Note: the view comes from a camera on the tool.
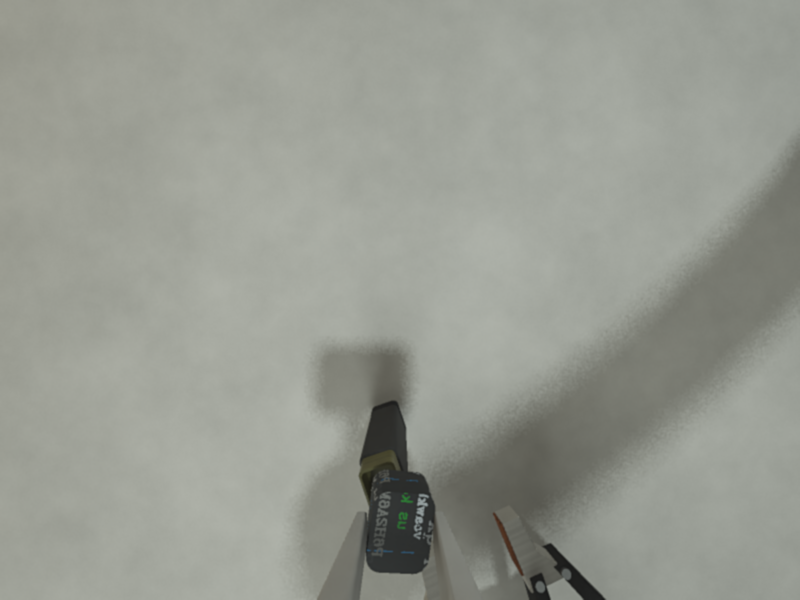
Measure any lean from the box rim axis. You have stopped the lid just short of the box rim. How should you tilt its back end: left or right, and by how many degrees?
Left, 6.3°
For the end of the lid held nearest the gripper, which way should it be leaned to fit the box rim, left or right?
left
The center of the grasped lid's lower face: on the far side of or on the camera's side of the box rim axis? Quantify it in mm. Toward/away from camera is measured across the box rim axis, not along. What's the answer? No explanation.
camera's side, 1.5 mm
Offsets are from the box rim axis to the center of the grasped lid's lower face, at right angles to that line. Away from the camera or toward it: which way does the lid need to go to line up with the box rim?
away
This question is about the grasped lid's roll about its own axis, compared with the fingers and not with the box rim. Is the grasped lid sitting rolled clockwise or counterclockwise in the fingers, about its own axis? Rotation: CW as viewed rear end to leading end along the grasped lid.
clockwise
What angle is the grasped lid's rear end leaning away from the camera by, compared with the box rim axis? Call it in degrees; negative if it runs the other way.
-2.7
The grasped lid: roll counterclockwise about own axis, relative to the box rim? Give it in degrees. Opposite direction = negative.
-27.3
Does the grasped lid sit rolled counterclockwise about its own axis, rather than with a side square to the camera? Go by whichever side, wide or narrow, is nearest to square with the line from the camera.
no
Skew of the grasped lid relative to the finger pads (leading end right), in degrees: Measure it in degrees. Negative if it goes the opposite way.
-6.4
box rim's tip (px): x=382, y=489
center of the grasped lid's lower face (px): x=397, y=504
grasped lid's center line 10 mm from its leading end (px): x=399, y=523
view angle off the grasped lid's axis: 34.7°
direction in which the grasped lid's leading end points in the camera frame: [-0.11, 0.04, 0.99]
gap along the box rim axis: 11.3 mm
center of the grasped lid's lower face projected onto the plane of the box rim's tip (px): x=397, y=486
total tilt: 6.9°
